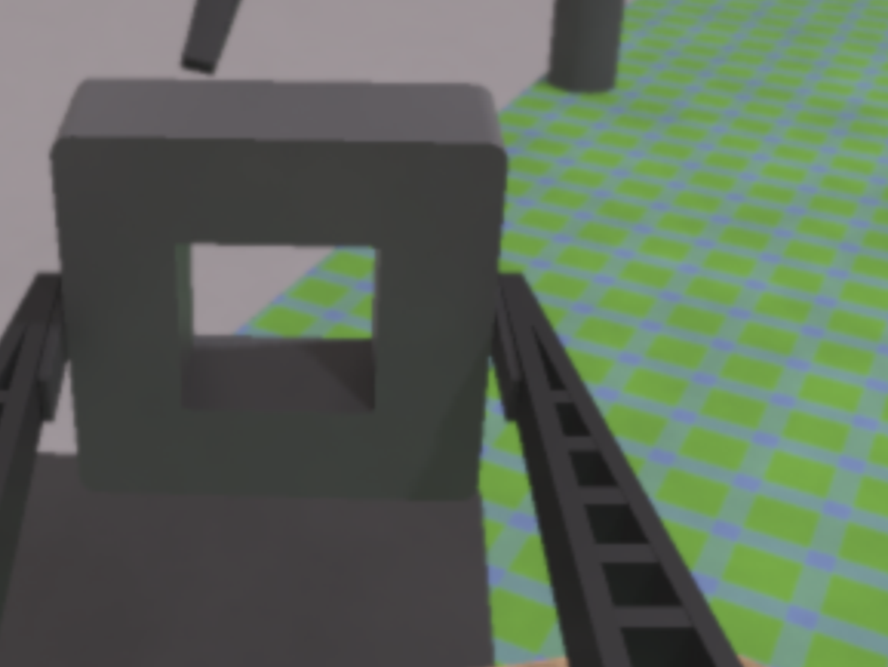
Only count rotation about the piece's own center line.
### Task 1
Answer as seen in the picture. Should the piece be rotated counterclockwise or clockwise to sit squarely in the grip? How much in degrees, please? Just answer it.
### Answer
0.0°
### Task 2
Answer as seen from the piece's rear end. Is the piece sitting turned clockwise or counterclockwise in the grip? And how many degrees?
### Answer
0.0°
